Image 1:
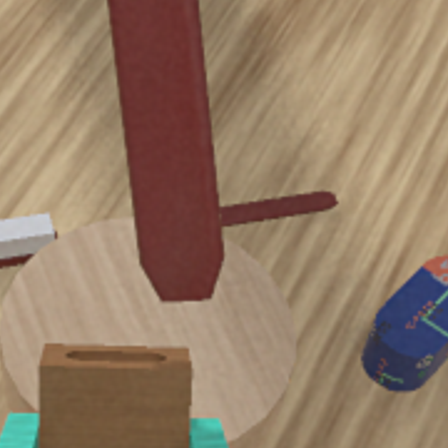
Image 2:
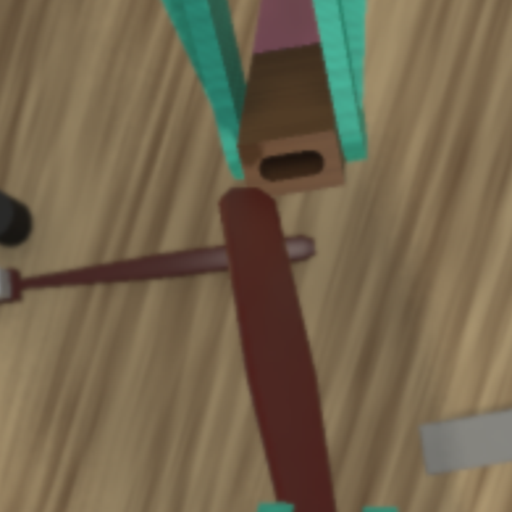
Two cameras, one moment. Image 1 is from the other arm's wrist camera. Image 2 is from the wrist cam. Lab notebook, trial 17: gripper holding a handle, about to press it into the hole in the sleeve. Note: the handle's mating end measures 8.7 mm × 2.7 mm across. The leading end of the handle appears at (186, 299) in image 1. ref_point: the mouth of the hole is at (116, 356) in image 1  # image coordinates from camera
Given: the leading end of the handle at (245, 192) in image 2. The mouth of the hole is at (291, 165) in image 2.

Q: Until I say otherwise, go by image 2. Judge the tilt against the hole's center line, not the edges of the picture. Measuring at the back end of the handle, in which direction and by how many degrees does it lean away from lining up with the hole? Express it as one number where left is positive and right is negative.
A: -8.5°
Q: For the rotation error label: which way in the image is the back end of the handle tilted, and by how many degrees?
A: Right, 8.5°
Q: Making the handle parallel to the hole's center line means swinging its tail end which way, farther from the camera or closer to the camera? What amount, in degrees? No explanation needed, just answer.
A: farther, 2.5°
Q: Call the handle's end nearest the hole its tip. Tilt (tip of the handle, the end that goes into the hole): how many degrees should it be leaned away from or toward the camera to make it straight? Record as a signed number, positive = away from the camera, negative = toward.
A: -2.5°
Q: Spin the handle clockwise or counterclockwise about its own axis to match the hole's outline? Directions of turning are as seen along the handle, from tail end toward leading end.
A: counterclockwise
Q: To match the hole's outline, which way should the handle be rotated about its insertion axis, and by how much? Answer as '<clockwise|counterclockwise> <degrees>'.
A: counterclockwise 16.8
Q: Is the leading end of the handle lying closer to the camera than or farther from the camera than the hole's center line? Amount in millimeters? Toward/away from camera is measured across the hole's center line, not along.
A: farther, 2.5 mm
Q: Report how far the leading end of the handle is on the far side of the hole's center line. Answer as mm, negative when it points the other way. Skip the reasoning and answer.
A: 2.5
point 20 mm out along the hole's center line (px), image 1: (121, 153)
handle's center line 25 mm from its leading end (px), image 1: (156, 38)
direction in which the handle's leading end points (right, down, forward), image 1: [0.12, 0.94, 0.31]
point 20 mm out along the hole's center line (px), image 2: (285, 229)
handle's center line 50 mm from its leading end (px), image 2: (280, 372)
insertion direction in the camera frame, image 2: [-0.01, -0.65, 0.76]
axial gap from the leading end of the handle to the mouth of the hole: 5.9 mm
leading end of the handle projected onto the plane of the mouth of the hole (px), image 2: (248, 174)
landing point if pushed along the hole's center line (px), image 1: (183, 357)
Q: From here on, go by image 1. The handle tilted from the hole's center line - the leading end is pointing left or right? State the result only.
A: right
